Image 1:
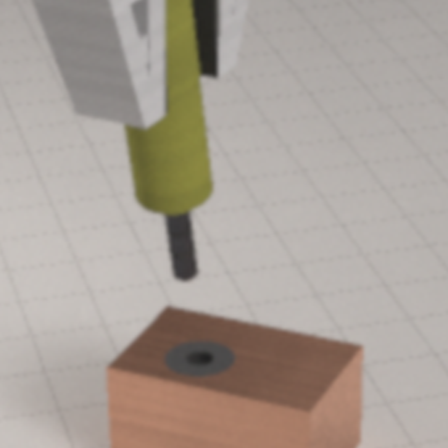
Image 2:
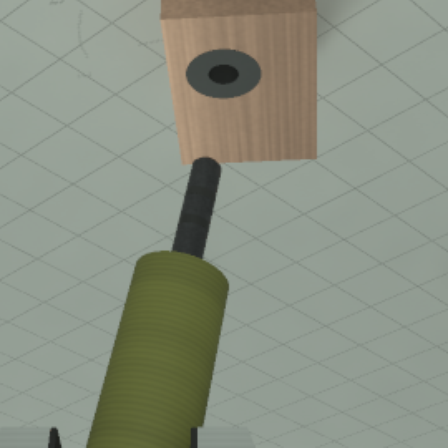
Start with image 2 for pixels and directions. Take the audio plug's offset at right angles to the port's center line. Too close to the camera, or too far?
Too close.

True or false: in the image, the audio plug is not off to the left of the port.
False

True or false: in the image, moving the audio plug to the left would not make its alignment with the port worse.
False

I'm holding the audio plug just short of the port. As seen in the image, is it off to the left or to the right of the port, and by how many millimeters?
To the left, 2.0 mm

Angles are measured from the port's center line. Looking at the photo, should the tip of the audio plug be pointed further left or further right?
It should be pointed further left.

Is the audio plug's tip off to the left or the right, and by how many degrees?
The right, 12°

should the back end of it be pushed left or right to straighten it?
right
